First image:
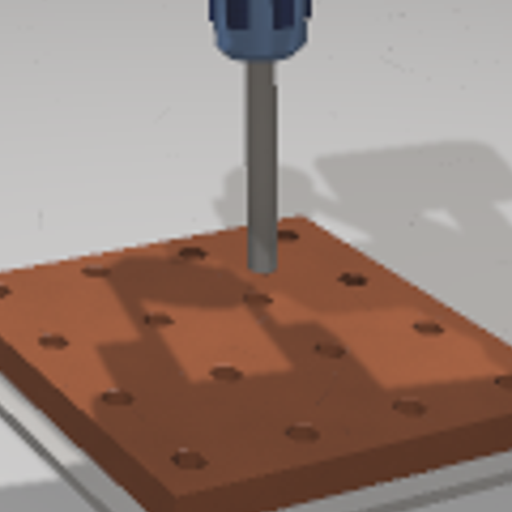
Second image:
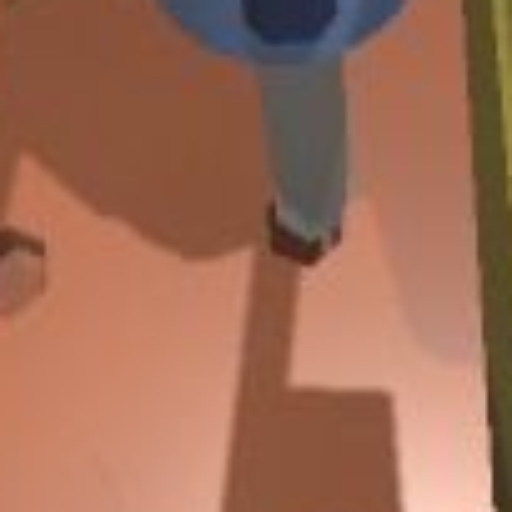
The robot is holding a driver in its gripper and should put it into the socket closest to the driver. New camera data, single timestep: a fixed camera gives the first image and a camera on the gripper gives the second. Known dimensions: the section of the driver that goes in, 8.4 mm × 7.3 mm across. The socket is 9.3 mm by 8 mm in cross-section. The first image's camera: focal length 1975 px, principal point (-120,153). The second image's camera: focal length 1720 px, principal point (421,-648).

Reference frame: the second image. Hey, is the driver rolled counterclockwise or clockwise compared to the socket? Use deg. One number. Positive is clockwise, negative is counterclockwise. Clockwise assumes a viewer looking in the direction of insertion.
11
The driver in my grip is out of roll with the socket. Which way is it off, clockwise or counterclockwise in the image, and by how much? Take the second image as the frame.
Clockwise, by 11°.
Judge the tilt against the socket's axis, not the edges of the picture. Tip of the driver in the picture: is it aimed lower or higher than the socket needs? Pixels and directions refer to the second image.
lower
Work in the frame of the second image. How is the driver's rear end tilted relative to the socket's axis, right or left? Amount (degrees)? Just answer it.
3° left
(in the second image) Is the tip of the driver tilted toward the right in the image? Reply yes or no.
yes
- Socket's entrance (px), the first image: (257,298)
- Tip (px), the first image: (262,270)
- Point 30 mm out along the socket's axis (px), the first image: (266,202)
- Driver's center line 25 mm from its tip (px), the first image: (261,186)
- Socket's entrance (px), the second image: (304,221)
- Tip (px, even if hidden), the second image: (312,203)
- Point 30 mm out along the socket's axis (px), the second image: (310,147)
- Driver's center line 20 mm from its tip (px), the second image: (305,133)
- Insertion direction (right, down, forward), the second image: [-0.07, 0.64, 0.77]
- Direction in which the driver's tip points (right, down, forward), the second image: [-0.01, 0.71, 0.71]
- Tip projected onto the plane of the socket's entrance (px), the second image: (310,224)
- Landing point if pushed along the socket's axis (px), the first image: (260,299)
